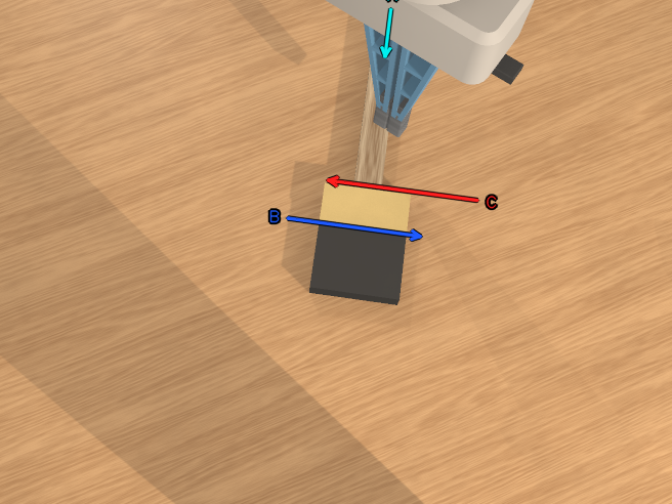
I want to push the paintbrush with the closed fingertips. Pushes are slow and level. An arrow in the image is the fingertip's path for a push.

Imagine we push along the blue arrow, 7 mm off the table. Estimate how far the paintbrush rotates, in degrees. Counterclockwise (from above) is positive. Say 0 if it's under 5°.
36
